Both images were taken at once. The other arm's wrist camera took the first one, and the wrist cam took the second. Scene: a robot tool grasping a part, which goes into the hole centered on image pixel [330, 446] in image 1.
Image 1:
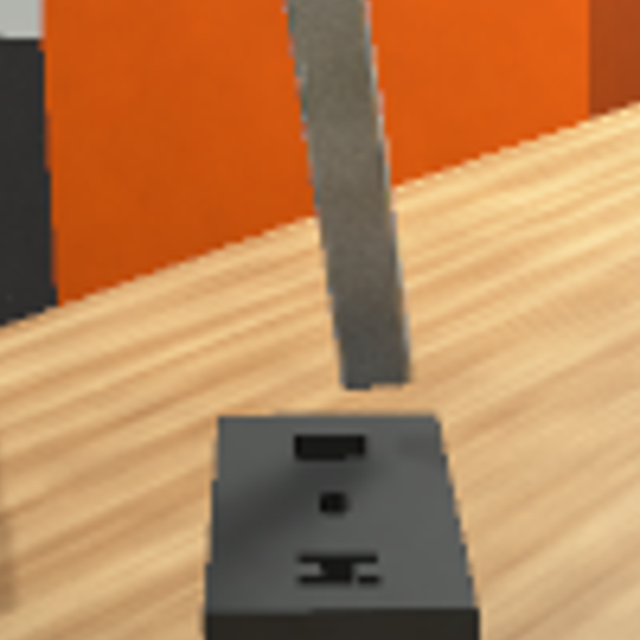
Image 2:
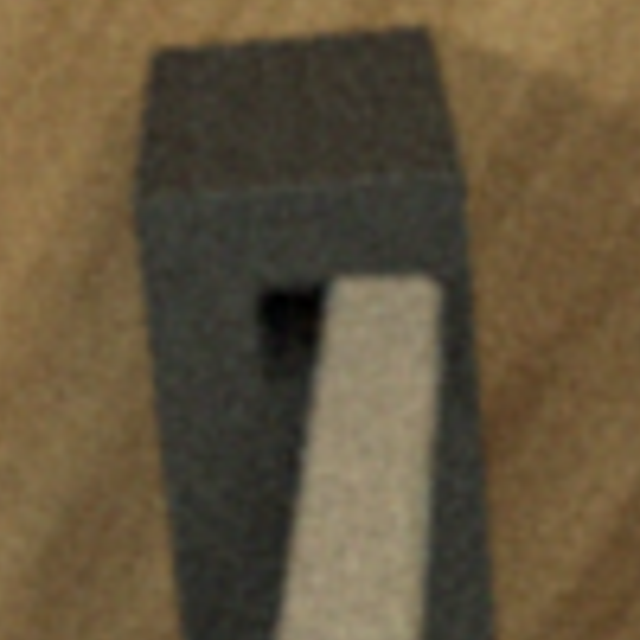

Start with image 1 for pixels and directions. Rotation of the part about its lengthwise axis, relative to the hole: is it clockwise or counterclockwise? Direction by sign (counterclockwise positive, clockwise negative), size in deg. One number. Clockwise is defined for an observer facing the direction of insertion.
-4

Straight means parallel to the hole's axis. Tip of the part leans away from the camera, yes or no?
Yes

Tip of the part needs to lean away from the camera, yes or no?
No

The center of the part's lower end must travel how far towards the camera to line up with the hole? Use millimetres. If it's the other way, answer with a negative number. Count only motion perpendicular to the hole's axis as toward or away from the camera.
3.7

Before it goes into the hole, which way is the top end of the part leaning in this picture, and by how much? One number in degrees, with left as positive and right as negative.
6°

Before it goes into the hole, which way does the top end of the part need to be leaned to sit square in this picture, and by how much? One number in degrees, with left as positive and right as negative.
-6°
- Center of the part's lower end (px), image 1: (377, 372)
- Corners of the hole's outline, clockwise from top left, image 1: (292, 435), (367, 433), (369, 458), (293, 460)
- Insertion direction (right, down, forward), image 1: [0.04, 0.93, 0.37]
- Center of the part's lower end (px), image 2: (384, 325)
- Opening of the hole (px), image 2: (312, 333)
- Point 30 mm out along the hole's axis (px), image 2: (323, 509)
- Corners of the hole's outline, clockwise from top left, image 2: (253, 288), (362, 279), (370, 378), (263, 387)
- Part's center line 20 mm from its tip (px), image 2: (368, 475)
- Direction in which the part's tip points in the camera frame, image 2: [0.11, -0.45, 0.89]
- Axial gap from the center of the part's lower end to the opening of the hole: 7.6 mm
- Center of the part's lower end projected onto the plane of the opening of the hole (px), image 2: (379, 287)
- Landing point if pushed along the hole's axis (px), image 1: (378, 435)
